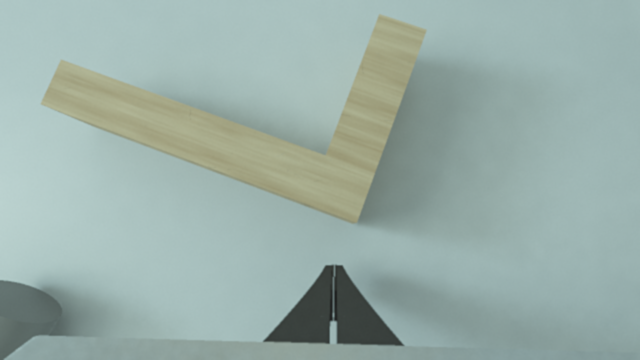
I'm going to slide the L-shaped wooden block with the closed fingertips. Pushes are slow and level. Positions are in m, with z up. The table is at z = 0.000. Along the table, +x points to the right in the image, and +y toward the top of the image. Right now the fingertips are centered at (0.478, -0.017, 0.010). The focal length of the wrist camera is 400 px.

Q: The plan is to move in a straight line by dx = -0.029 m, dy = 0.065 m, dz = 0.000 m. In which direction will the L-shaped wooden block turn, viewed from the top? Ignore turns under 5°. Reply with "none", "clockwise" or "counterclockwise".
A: counterclockwise

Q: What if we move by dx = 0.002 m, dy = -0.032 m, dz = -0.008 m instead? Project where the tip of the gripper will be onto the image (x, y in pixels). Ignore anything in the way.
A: (337, 354)
